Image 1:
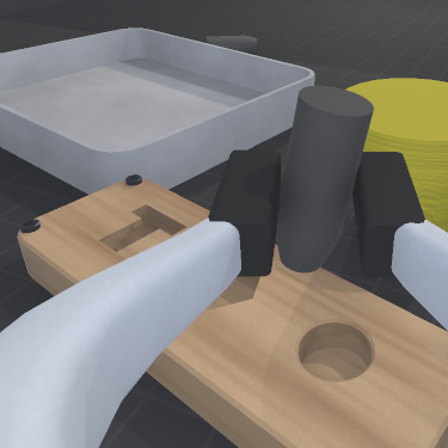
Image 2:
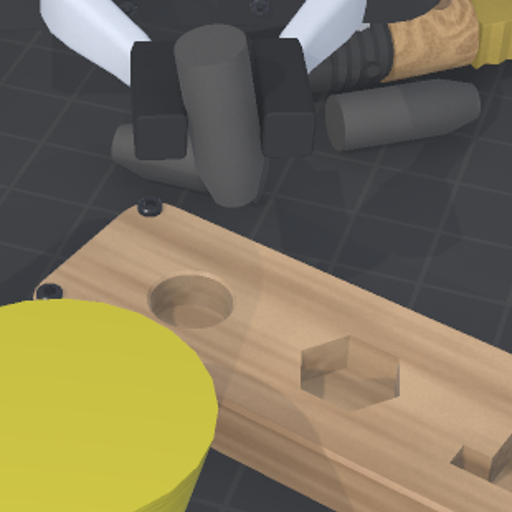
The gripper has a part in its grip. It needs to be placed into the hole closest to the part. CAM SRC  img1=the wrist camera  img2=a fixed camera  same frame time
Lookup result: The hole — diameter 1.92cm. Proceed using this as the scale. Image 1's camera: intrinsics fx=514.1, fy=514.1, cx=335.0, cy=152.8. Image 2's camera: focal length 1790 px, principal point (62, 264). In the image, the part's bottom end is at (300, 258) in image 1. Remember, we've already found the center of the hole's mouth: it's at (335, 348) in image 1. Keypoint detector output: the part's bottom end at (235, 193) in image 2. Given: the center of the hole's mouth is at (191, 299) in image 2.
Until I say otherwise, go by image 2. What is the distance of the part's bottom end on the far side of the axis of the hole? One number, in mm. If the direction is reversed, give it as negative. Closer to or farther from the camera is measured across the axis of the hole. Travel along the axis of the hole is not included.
+2.0
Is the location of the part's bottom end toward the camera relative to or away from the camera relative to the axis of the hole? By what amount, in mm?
2.0 mm away
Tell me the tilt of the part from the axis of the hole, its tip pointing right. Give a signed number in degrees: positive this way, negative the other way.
+10
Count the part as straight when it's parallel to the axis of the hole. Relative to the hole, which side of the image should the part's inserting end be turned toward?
Left
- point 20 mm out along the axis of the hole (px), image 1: (337, 288)
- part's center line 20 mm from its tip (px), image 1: (317, 184)
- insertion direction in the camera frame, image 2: [0.02, 0.77, 0.64]
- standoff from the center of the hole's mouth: 29.7 mm
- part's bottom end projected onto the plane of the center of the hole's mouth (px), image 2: (229, 295)
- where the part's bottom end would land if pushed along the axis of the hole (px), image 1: (300, 351)
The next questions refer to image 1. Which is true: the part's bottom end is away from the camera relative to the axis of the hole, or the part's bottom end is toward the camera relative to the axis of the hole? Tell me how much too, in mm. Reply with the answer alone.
1.2 mm toward
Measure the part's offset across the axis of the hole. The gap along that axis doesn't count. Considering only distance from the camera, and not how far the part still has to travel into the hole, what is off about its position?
It is too close to the camera
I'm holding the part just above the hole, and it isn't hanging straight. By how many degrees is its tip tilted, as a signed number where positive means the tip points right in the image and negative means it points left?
-10°
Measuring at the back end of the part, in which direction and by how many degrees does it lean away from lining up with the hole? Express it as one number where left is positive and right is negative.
-10°
